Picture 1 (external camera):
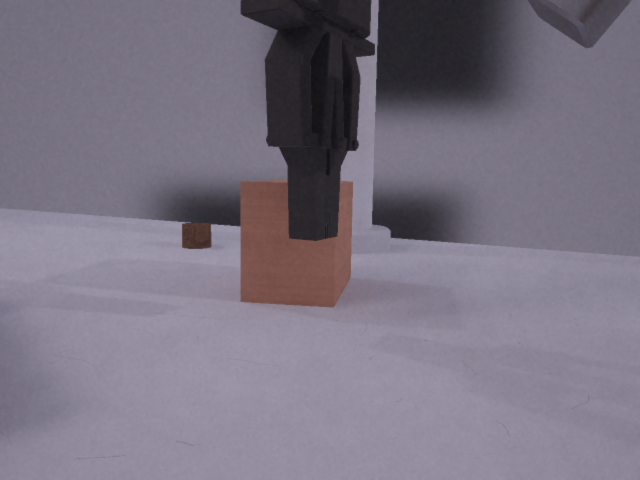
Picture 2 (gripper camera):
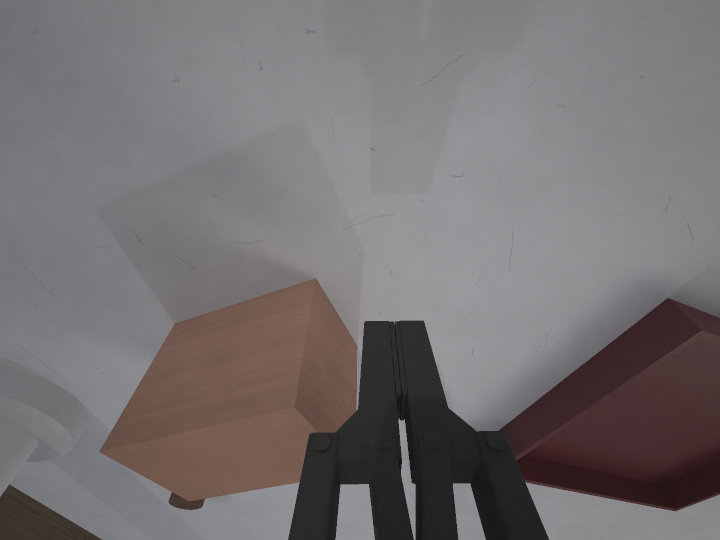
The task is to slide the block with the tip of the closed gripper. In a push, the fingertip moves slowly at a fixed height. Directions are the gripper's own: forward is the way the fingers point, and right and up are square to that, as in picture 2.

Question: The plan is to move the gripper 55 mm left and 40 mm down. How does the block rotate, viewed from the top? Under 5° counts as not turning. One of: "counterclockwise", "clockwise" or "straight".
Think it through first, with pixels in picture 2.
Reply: The push goes from [393, 334] to [266, 396].
In picture 2, it goes mostly left.
The center of mass is at [253, 388]. Projected to the push's height, it's at [248, 405].
The push's line passes through the center of mass.
Pushing left, through the center of mass, slides it with almost no turn.
Answer: straight
